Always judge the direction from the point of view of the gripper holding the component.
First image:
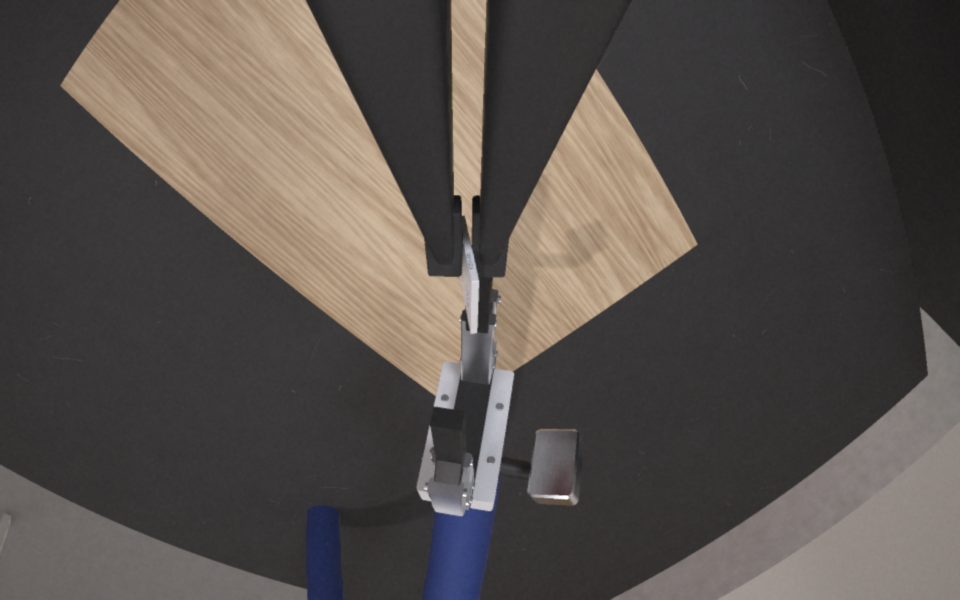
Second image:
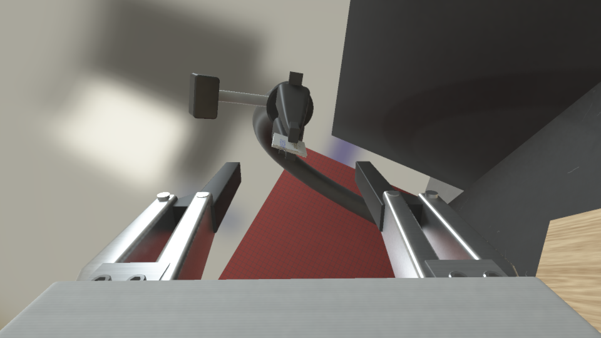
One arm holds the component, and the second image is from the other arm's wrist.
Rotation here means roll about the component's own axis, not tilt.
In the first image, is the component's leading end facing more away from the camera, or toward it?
away

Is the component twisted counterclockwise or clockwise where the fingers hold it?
counterclockwise

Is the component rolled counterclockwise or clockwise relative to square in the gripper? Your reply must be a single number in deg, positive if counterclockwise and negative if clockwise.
10
